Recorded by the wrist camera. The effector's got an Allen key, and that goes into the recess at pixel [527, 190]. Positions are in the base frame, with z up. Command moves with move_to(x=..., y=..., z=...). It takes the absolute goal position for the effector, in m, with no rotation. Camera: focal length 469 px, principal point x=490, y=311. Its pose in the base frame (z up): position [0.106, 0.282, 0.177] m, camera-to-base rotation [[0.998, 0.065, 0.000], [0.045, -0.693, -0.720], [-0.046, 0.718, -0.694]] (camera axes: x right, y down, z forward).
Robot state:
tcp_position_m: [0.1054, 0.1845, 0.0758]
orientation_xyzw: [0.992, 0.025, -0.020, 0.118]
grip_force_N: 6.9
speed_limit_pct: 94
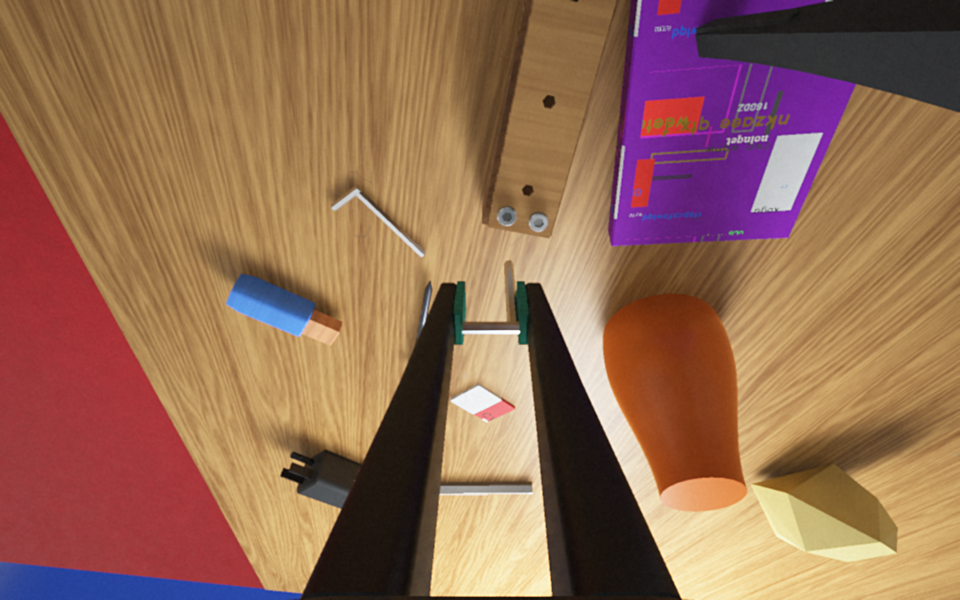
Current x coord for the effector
0.1054

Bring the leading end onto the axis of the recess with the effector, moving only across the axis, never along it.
move_to(x=0.1103, y=0.2063, z=0.0702)

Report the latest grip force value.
6.9 N
